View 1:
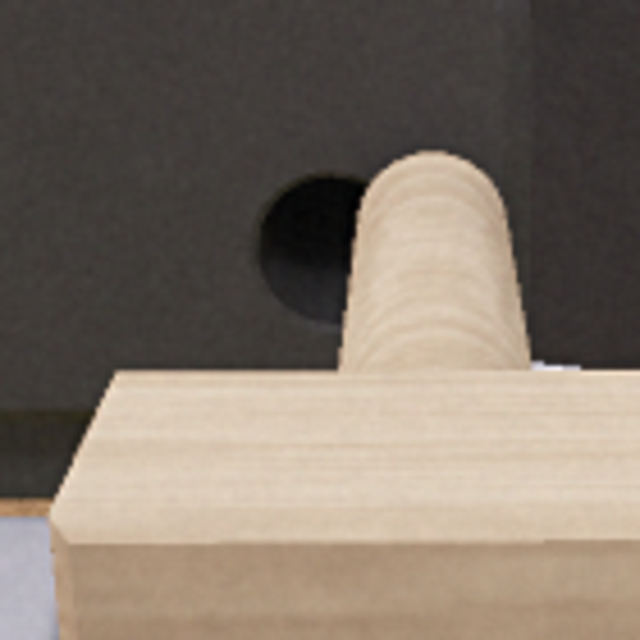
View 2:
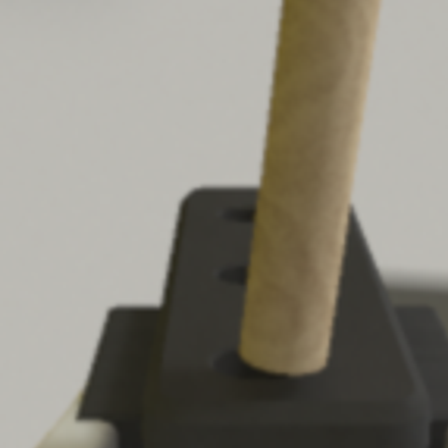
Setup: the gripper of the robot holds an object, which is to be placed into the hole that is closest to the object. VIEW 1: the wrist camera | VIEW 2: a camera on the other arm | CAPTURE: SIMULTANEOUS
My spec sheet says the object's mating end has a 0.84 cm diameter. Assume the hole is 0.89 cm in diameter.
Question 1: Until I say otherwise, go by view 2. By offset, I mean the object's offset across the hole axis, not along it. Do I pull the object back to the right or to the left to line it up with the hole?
left
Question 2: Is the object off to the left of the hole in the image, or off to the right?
It's off to the right.
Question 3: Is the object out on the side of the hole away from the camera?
No
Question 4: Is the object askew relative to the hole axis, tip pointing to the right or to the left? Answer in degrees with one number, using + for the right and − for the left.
-6
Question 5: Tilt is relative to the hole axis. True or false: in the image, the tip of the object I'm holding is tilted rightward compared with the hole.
False
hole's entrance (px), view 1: (332, 254)
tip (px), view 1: (432, 229)
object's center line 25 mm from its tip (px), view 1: (435, 349)
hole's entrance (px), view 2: (255, 360)
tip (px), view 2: (282, 355)
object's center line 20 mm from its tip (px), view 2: (310, 152)
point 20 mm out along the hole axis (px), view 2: (257, 168)
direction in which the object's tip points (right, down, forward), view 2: [-0.11, 0.92, 0.37]
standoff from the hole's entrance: 3.0 mm
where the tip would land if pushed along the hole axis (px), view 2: (282, 383)
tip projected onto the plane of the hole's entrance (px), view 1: (432, 212)
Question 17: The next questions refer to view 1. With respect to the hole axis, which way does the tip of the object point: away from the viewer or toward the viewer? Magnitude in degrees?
6° away
